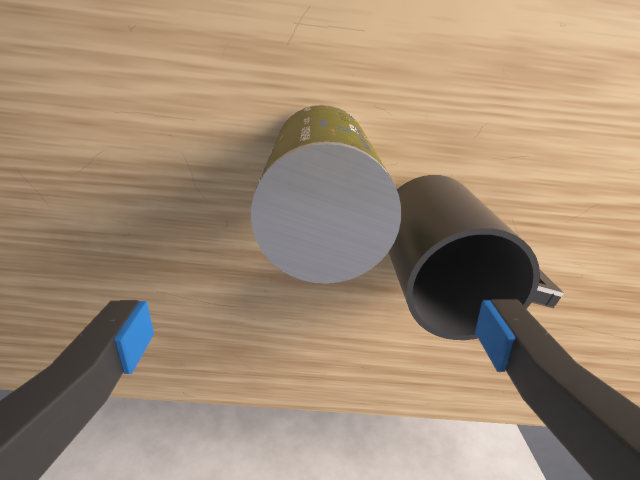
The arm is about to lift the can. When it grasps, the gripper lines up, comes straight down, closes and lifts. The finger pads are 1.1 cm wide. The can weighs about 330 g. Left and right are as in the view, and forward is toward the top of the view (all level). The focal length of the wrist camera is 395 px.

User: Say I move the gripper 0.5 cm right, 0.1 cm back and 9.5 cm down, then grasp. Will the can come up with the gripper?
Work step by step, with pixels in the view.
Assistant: Open fingertips: (232, 201) and (416, 201)
Their height above the table: 9.8 cm
Way in: clear.
The fingers overlap it by 2.4 cm from their tips.
Width at the pads: 6.5 cm
Once gripped, the pads press on it head-on.
Weight: about 330 g
Center of mass: (323, 178), 0.1 cm horizontally from the middle of where it's gripped
The pads can hold that.
Answer: Yes
